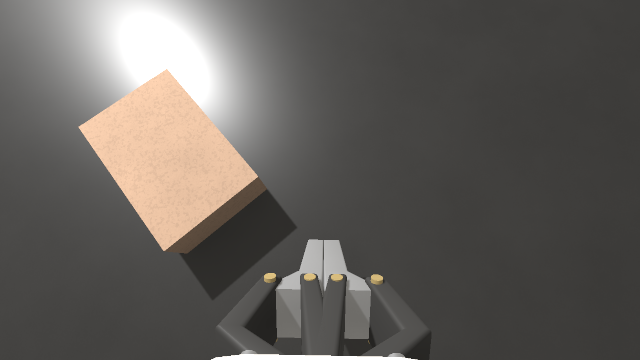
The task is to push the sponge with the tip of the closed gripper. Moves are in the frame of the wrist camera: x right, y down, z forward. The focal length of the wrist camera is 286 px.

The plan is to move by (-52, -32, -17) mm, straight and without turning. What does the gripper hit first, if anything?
Nothing
